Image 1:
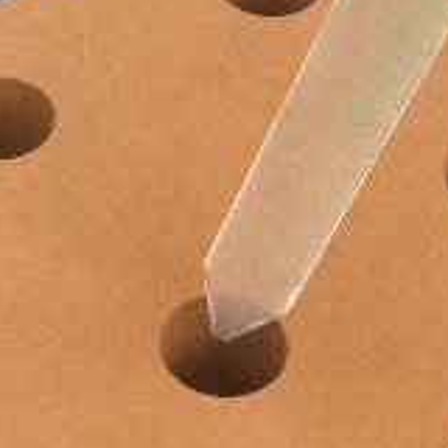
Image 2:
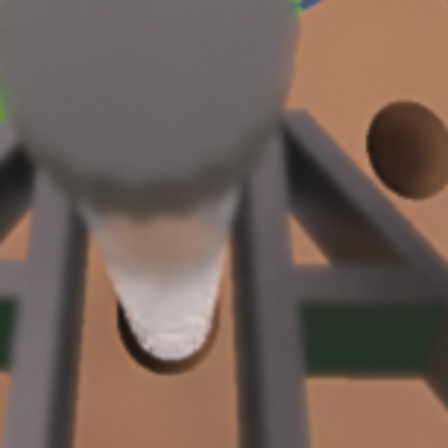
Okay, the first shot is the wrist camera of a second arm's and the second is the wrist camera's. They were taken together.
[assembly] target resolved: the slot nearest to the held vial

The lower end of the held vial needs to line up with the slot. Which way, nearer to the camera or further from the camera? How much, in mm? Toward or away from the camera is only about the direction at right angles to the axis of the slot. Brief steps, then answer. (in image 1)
Image 1: tip at x=222, y=331, slot at x=223, y=345
Image 2: tip at x=172, y=320, slot at x=168, y=314
Let g be the gap along the axis, d the offset away from image 1's camera, and s the offset to the right in image 1
s ≈ -0.2 mm
In image 1 it looks 1.2 mm out along the axis: 0.61 g + 0.79 d = 1.2
In image 2 it looks 0.6 mm across the axis (down is positive): 0.91 d - 0.4 s = 0.6
Solving: g = 1.2 mm, d = 0.6 mm
Final answer: 0.6 mm nearer
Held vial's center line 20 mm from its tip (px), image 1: x=299, y=188
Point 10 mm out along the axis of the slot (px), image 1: x=231, y=273
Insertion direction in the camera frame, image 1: [-0.03, 0.64, 0.77]
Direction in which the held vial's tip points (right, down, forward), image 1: [-0.27, 0.60, 0.76]
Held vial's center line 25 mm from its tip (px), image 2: x=169, y=292
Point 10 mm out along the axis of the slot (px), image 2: x=191, y=309
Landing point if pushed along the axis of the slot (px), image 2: x=169, y=320
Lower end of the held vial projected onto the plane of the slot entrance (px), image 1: x=221, y=339

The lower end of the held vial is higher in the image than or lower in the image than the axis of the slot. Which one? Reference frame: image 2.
Lower

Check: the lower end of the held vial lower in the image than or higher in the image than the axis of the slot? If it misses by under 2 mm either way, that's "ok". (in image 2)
ok
